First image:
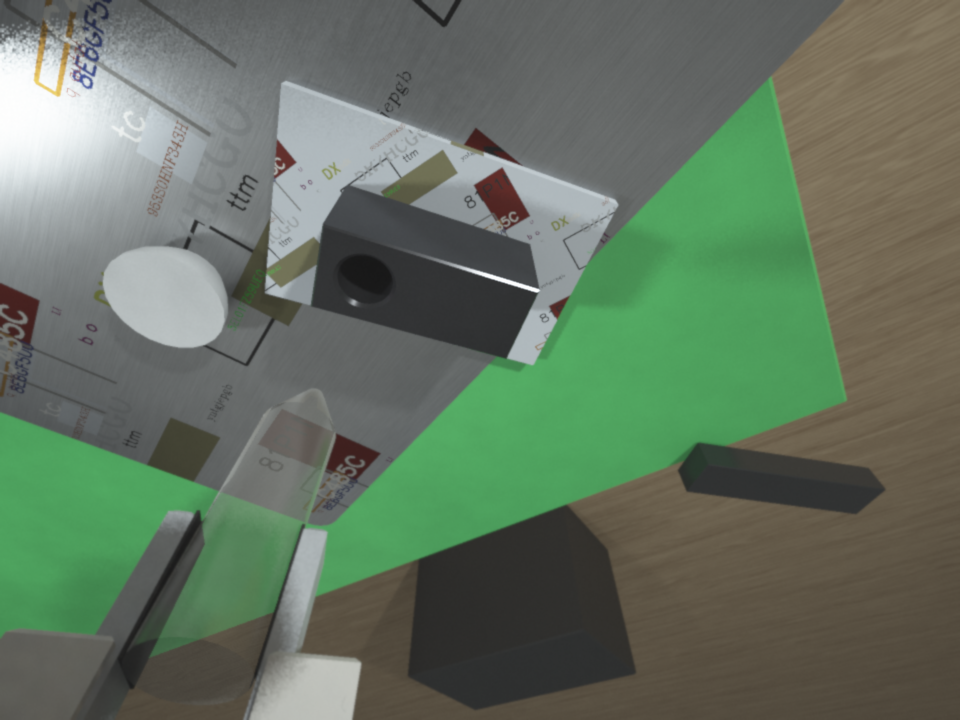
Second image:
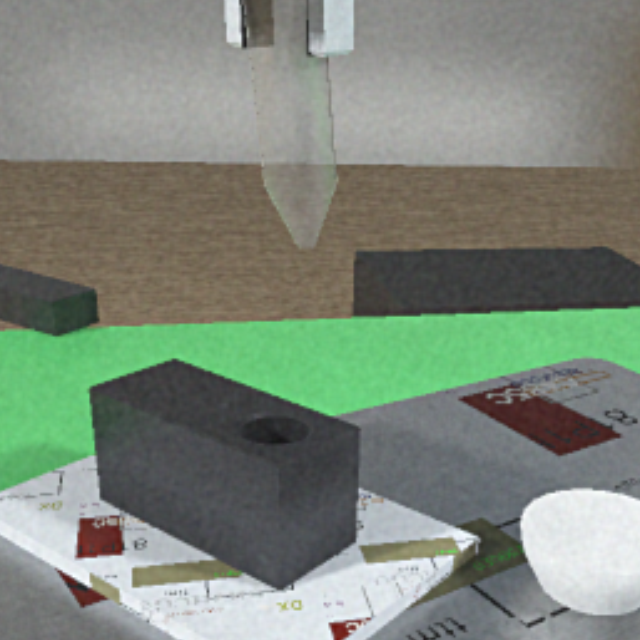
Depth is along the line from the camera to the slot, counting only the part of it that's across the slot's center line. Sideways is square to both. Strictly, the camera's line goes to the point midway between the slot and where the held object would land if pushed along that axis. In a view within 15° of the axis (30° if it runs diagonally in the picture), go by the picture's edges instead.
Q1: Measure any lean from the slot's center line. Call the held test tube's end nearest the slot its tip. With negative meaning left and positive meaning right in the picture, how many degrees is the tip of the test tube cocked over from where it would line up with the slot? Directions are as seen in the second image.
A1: 5.4°
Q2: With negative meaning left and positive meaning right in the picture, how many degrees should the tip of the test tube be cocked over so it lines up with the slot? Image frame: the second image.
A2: -5.4°
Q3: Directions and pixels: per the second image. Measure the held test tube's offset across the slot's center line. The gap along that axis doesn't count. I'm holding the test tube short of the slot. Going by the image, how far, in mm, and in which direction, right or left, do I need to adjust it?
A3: 9.1 mm, left
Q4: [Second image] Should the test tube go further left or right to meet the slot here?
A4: left
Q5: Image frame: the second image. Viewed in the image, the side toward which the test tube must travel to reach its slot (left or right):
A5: Left
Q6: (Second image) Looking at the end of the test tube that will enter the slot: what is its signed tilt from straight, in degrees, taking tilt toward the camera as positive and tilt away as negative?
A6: -7.1°
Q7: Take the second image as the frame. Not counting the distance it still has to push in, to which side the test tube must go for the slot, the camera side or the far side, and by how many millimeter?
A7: To the camera side, 4.8 mm.
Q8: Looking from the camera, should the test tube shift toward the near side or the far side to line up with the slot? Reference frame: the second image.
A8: Near side
